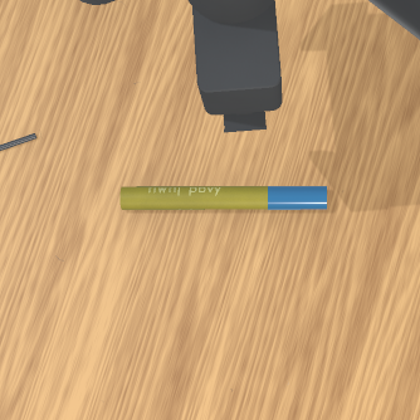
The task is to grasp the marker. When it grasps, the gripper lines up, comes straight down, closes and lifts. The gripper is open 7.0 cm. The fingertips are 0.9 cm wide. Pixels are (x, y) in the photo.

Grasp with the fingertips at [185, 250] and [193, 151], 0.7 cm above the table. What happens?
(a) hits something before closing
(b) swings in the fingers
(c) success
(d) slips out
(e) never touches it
c
